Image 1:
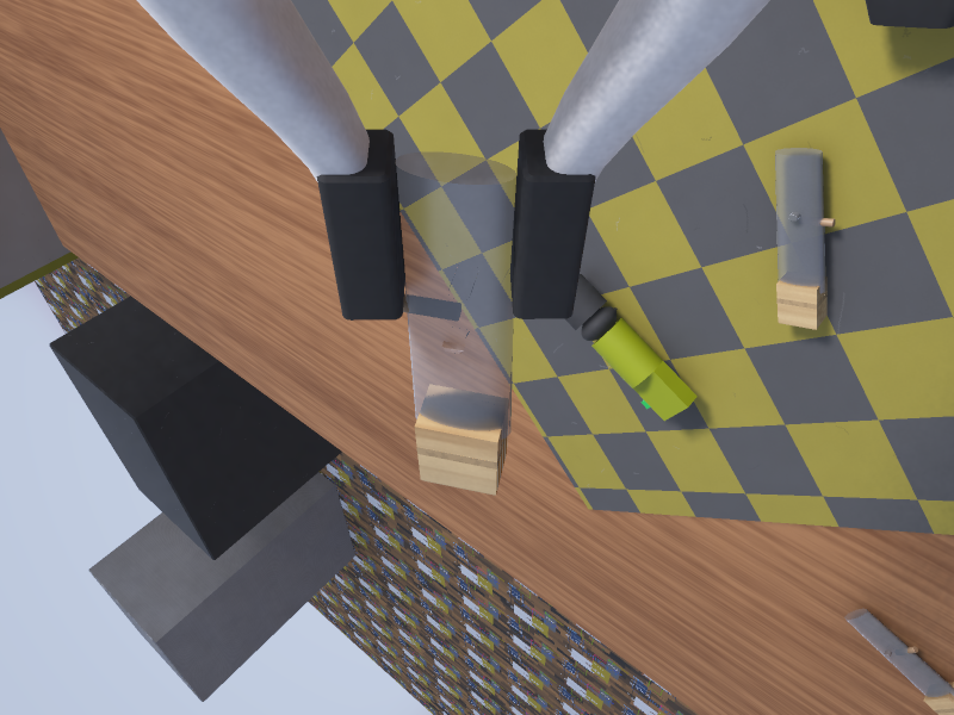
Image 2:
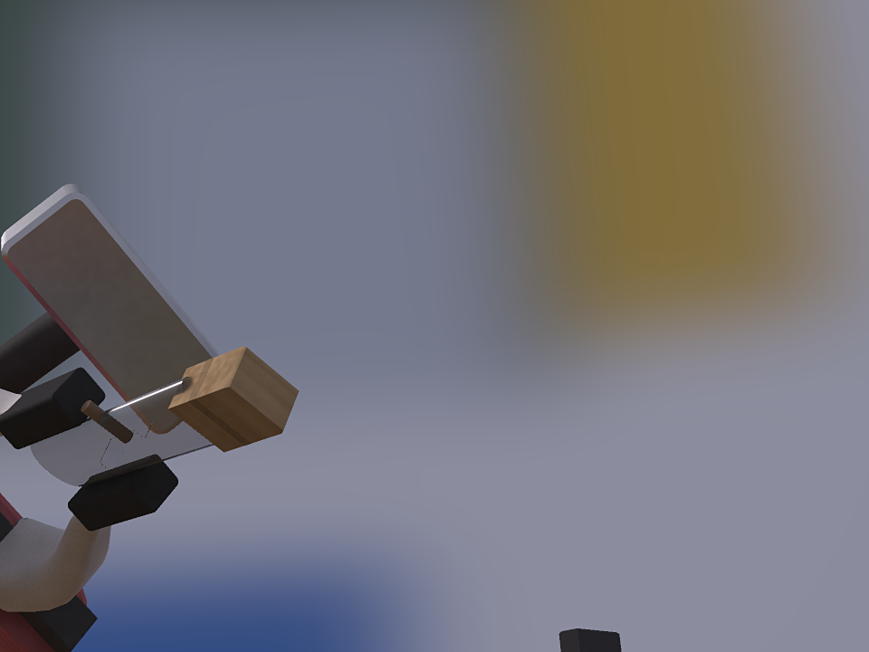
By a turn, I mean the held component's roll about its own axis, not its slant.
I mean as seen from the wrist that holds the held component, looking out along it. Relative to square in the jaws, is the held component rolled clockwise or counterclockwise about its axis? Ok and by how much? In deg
Clockwise, 15 degrees
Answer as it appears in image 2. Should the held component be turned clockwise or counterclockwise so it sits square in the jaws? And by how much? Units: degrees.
Clockwise, 15 degrees
